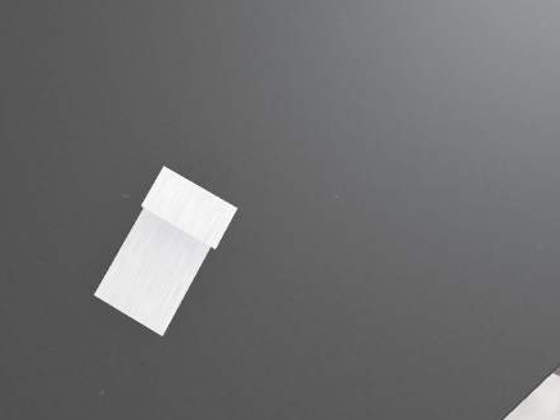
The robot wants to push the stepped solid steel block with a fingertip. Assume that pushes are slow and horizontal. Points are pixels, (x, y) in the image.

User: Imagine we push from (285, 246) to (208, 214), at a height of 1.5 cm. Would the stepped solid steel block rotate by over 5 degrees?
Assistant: Yes.
